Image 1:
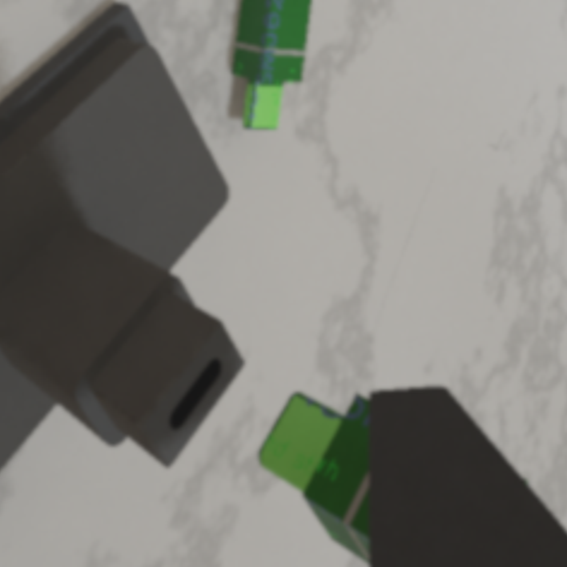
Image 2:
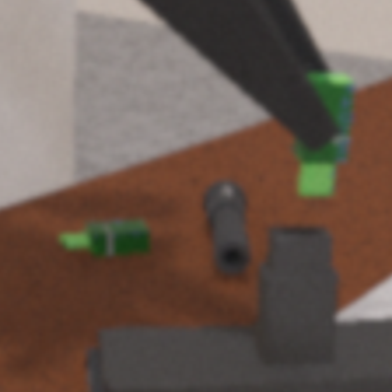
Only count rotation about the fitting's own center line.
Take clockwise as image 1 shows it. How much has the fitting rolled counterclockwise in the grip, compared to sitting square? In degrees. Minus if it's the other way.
29

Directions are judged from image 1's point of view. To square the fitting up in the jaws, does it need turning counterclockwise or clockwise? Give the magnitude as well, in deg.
Clockwise, 29°

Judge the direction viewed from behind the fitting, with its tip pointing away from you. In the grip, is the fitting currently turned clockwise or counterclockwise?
Counterclockwise

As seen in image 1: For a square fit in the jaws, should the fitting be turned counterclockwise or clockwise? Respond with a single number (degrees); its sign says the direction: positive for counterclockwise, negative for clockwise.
-29

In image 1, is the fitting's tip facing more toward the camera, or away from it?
Away
